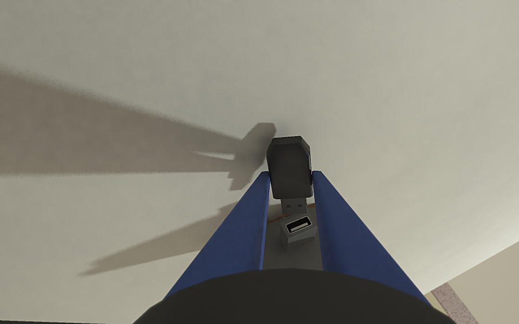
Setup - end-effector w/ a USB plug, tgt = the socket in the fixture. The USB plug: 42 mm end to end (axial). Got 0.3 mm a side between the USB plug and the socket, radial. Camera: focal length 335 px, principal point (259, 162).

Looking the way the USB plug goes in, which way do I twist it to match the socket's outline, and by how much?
Counterclockwise, 26.0°
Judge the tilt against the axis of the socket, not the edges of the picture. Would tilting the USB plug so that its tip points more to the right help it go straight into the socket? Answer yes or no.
no
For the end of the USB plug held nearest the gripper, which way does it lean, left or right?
left
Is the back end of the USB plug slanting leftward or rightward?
It slants leftward.
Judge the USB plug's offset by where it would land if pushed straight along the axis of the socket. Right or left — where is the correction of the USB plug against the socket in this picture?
Right
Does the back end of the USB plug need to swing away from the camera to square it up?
No
